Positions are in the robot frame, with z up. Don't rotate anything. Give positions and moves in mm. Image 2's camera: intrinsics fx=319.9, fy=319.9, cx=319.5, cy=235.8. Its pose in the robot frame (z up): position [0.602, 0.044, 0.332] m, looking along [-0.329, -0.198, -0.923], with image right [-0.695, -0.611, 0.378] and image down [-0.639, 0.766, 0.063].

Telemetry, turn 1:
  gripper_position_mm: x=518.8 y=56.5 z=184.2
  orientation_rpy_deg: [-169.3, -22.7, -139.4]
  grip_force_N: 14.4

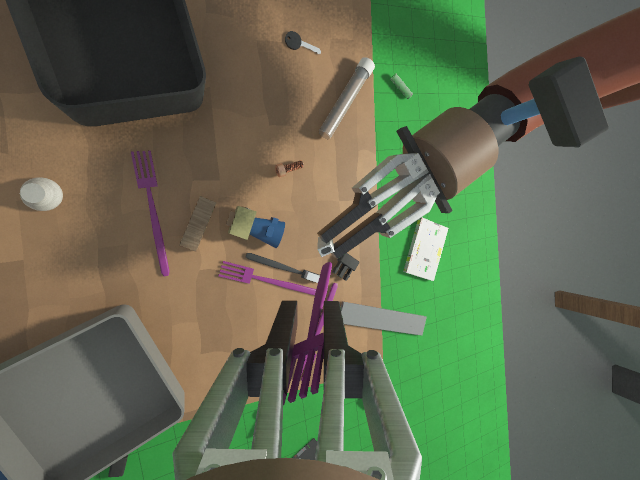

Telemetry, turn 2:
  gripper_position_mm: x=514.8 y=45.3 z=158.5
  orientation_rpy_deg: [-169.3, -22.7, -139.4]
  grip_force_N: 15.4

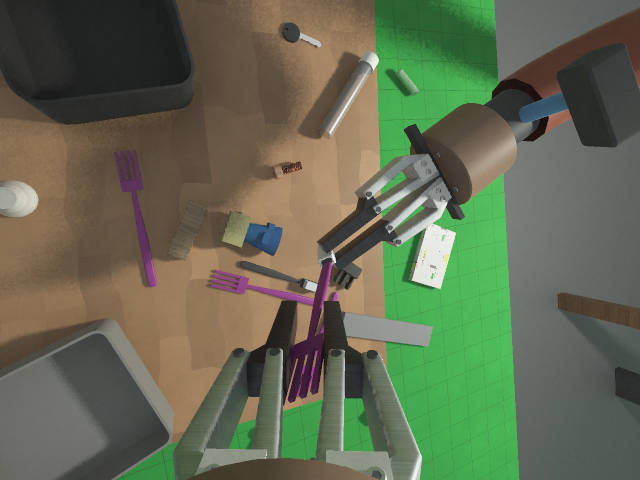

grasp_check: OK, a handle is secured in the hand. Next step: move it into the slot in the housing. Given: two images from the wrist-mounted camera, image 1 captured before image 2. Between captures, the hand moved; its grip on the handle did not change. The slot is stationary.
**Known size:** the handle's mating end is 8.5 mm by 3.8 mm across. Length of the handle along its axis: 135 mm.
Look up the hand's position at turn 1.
x=518.8 y=56.5 z=184.2
